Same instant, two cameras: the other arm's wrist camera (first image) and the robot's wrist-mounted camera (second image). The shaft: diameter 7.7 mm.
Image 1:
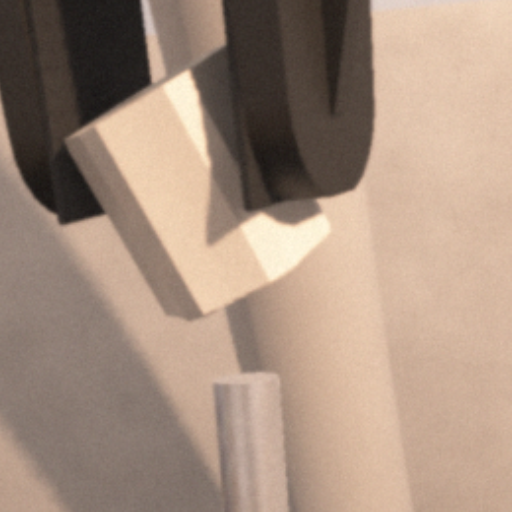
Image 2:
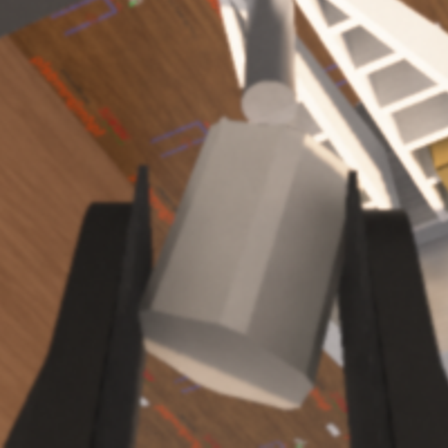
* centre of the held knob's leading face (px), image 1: [247, 273]
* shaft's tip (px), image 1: [245, 378]
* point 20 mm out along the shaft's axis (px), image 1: [231, 200]
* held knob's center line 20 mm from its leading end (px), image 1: [158, 112]
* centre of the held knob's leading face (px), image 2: [281, 167]
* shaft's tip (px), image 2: [269, 104]
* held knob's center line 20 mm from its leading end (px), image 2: [227, 335]
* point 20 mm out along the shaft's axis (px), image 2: [269, 217]
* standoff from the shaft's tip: 11.9 mm
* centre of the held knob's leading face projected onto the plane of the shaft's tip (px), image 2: [279, 105]
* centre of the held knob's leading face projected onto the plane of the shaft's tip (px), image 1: [255, 378]

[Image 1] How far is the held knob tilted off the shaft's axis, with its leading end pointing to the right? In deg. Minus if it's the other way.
24

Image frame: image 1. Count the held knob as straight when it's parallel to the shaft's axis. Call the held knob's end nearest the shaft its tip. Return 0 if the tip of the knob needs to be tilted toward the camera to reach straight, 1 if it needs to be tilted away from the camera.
0

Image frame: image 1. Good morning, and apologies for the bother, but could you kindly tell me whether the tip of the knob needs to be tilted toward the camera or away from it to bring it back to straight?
Toward

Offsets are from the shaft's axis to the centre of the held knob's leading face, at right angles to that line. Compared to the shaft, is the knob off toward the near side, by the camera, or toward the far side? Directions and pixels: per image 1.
Toward the near side, 0.7 mm.
